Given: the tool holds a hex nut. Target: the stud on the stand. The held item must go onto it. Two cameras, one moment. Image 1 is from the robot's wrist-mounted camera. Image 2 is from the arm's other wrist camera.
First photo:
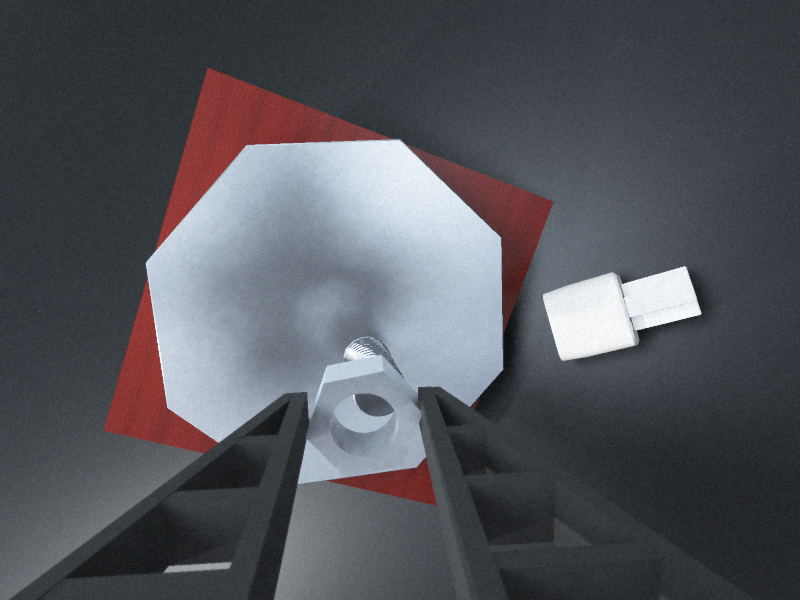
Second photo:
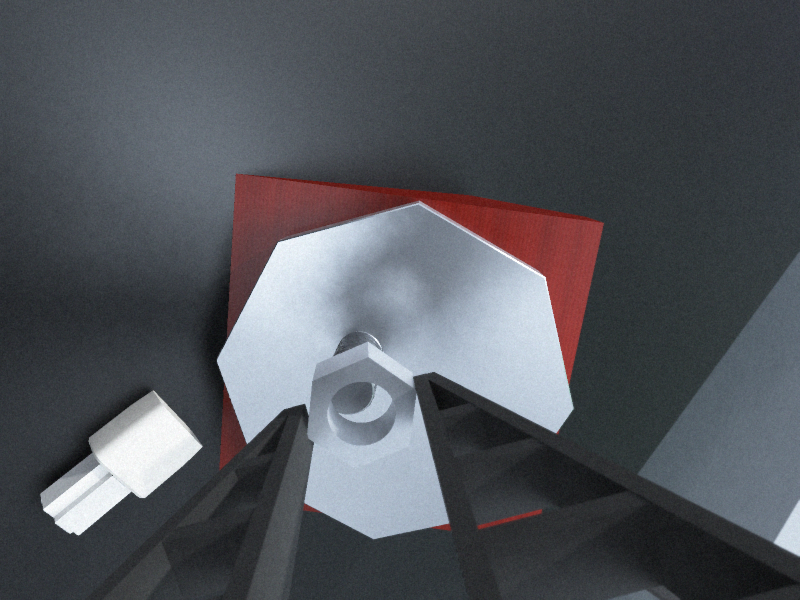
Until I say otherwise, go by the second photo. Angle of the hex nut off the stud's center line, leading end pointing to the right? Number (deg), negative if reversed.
-5
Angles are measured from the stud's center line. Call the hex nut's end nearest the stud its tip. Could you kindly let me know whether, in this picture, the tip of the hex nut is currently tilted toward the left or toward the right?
The tip is tilted toward the left.
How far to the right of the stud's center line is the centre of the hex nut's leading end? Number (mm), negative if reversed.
3.1
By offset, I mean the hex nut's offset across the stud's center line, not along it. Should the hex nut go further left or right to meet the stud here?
left
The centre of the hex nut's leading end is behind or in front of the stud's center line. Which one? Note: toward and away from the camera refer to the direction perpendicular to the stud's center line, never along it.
in front
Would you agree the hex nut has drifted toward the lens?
Yes
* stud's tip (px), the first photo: (379, 391)
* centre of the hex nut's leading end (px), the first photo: (364, 404)
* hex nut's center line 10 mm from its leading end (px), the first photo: (364, 424)
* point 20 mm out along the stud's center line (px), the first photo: (395, 431)
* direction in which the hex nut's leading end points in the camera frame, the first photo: [-0.07, -0.21, 0.98]
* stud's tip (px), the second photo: (347, 390)
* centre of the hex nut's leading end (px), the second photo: (361, 393)
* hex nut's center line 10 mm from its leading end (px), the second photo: (361, 413)
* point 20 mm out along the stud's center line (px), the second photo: (331, 434)
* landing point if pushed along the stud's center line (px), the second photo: (364, 384)
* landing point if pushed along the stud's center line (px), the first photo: (361, 395)
